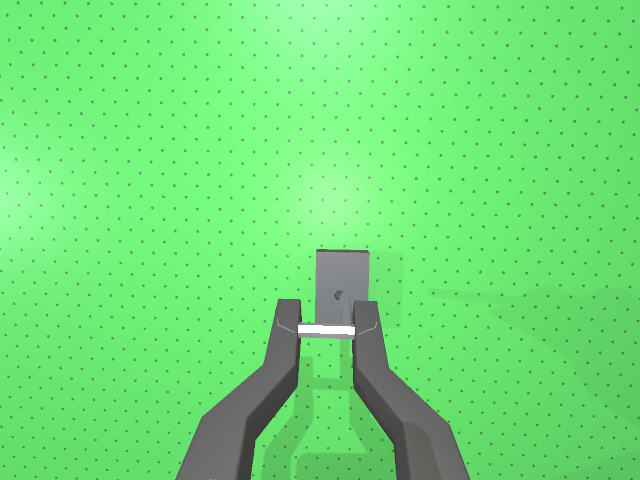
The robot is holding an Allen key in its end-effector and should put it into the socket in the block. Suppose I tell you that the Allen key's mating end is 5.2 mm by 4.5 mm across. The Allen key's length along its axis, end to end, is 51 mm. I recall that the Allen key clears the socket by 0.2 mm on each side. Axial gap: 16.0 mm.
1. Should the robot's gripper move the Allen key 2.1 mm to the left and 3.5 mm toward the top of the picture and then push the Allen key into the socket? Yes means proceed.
No. That move goes the wrong way. Move the Allen key 2.1 mm to the left and 3.5 mm toward the bottom of the picture. Then guide it straight in.
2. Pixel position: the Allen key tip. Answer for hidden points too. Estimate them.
(345,296)
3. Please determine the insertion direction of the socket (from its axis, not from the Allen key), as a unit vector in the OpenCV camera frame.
[0.02, -0.10, 0.99]
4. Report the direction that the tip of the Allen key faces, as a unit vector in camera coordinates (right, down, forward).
[0.05, -0.10, 0.99]
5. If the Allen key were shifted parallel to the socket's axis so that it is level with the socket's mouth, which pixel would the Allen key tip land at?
(343,289)
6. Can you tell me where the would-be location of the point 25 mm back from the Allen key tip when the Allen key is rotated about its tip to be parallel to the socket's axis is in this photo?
(347,312)
